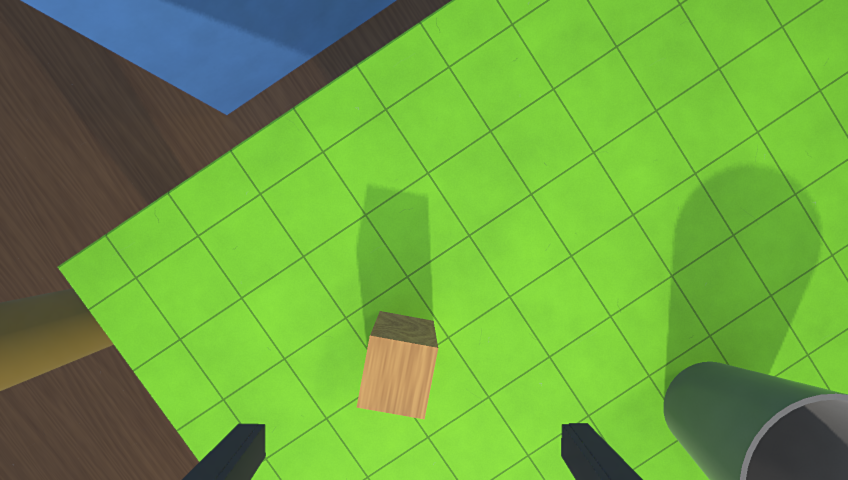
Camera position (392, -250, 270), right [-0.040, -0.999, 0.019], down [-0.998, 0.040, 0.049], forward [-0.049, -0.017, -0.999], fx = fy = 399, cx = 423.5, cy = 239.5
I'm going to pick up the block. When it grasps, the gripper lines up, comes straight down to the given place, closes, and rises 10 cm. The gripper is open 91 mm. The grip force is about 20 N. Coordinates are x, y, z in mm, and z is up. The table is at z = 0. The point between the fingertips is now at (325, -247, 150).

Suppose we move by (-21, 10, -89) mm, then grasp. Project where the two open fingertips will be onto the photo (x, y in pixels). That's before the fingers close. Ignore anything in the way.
(311, 387) and (482, 387)

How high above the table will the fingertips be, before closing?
61 mm

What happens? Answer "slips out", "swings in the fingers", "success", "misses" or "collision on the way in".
misses

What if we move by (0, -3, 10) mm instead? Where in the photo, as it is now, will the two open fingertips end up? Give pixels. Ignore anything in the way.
(264, 460) and (585, 459)

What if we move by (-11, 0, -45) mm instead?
(307, 407) and (523, 407)

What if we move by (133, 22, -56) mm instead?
(245, 71) and (456, 74)

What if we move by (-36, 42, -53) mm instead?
(220, 457) and (425, 457)

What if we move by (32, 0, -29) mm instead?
(290, 314) and (531, 315)

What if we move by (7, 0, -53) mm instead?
(310, 358) and (516, 358)

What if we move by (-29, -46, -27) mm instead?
(419, 467) and (655, 466)

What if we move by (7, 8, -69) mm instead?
(302, 346) and (491, 347)
